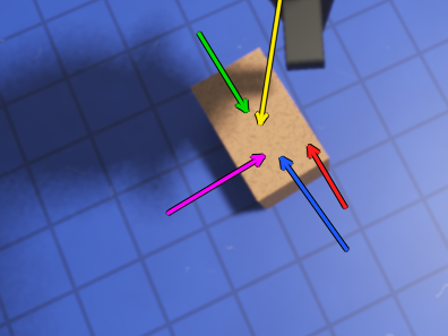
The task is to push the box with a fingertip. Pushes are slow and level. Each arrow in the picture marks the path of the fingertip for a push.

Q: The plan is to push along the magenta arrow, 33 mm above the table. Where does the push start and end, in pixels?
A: From (168, 213) to (262, 156)

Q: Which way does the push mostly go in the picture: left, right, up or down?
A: right

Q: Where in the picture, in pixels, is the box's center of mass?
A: (263, 131)

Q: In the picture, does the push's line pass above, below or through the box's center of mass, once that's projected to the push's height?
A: Below it

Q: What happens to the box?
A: It slides, and turns counterclockwise by about 20° (seen from above).
